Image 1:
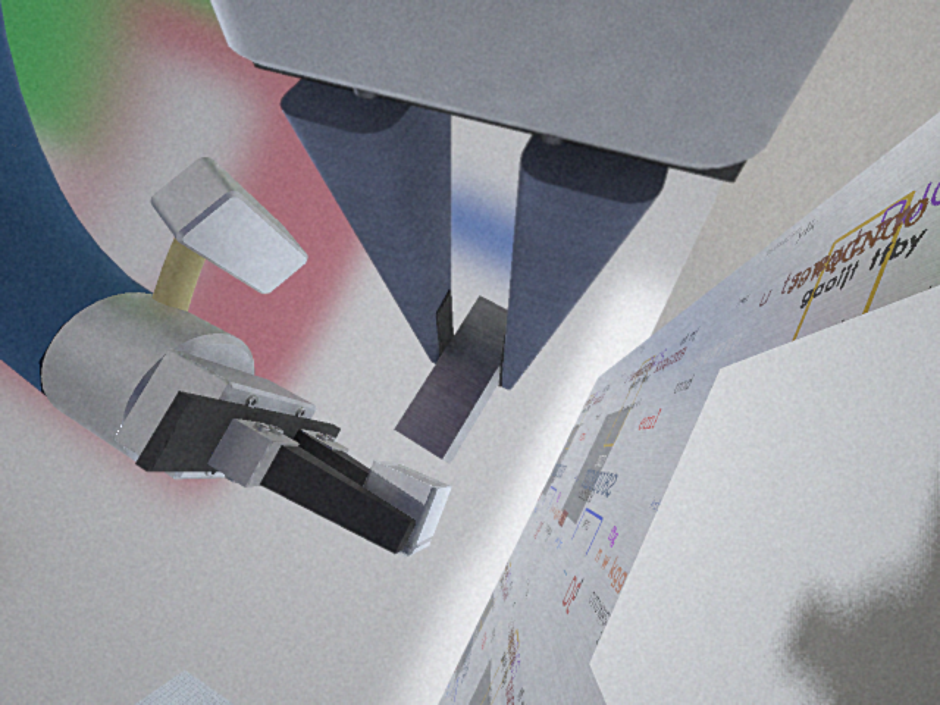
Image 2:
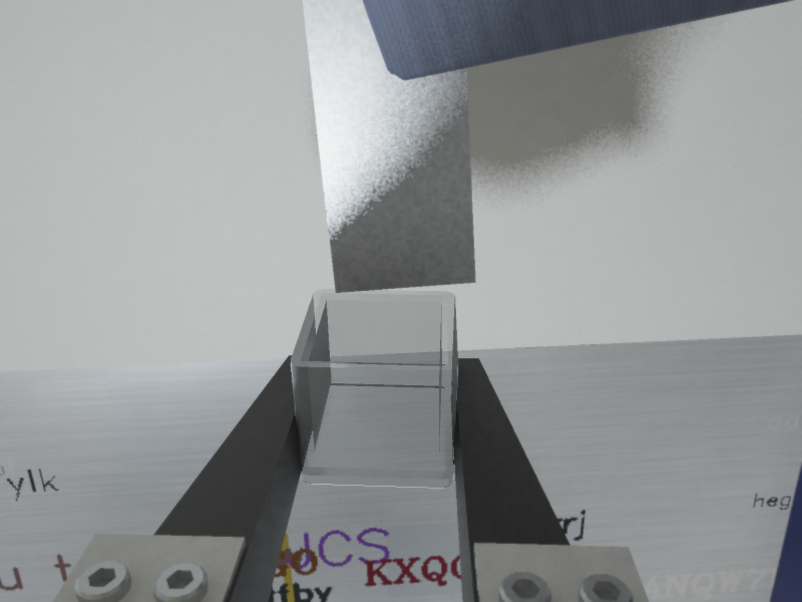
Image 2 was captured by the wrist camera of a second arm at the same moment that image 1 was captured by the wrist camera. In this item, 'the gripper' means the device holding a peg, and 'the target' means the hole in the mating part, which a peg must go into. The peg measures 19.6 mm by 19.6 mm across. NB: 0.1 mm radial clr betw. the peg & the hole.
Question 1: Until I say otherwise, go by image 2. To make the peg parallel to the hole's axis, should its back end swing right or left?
Right

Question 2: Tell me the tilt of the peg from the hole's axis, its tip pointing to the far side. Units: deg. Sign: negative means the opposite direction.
-9

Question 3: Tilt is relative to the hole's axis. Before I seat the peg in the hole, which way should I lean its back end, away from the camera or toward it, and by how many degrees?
Toward the camera, by 9 degrees.

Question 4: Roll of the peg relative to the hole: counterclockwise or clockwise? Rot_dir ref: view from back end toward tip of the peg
Counterclockwise

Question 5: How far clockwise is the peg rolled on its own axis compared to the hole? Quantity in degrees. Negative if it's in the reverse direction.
-3
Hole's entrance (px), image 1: (414, 474)
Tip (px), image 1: (423, 447)
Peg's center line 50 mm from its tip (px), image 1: (494, 331)
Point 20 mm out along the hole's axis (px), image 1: (435, 421)
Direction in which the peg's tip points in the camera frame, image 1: [-0.52, 0.83, -0.20]
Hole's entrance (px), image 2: (379, 325)
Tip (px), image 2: (405, 268)
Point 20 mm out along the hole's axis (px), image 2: (377, 206)
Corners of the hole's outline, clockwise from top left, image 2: (326, 295), (441, 297), (442, 361), (307, 357)
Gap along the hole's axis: 10.0 mm
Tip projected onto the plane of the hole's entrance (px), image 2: (405, 324)
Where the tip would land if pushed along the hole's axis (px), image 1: (412, 474)
